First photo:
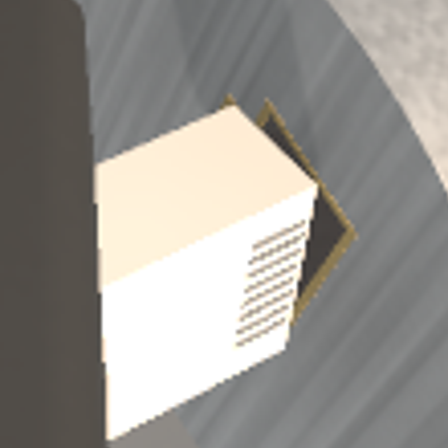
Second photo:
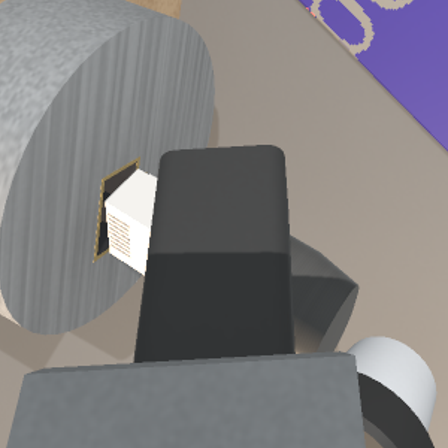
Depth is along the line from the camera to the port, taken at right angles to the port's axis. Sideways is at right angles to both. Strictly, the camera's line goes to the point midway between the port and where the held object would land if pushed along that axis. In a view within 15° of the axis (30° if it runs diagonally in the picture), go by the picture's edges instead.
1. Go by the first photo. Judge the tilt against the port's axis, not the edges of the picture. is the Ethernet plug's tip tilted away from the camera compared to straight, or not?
yes
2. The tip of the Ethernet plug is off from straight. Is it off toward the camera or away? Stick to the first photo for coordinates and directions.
away
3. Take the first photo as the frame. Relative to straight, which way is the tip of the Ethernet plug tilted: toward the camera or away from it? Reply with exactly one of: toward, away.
away
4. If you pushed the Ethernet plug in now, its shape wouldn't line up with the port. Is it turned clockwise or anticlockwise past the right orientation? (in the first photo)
It's turned anticlockwise past it.
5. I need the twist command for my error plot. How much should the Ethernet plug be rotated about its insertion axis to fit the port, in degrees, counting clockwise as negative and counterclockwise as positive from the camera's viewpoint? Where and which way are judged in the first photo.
-21°
